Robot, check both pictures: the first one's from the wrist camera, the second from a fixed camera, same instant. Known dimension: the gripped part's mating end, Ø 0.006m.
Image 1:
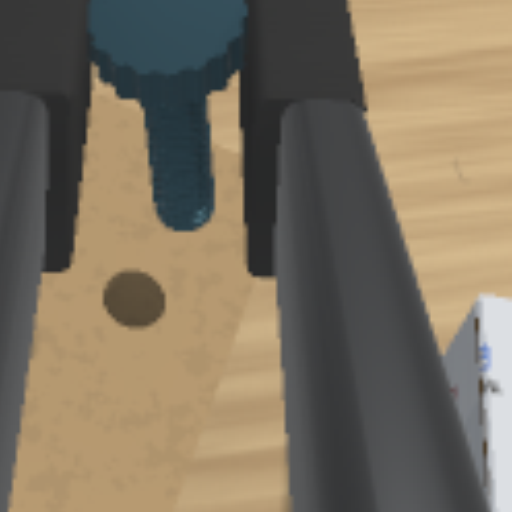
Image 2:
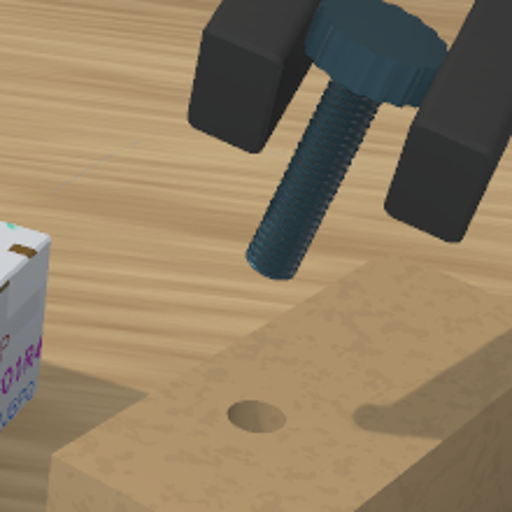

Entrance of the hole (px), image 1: [134, 299]
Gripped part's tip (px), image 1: [185, 206]
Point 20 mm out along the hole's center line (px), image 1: [177, 188]
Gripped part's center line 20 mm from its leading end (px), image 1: [173, 81]
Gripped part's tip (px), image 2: [269, 264]
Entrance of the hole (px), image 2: [256, 416]
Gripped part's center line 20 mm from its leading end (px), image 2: [344, 113]
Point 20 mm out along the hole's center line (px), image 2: [279, 258]
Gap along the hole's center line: 18.5 mm
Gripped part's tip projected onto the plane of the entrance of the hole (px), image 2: [249, 410]
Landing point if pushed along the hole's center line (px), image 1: [144, 308]
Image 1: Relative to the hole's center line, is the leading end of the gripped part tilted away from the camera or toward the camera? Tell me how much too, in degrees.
Away, 6°
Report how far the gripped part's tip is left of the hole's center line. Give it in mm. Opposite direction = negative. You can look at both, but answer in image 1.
-1.3
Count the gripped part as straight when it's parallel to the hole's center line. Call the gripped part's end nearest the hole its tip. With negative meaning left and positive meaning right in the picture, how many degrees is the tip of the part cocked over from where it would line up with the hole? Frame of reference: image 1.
15°
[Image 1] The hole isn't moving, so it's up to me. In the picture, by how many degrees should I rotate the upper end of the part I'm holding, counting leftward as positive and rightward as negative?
-15°
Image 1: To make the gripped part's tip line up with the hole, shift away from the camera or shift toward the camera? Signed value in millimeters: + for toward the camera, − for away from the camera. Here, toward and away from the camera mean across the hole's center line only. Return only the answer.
-0.5
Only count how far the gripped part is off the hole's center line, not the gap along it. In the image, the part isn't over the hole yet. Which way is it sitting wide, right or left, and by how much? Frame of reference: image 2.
Left, 0.9 mm
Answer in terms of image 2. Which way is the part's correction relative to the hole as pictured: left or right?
Right
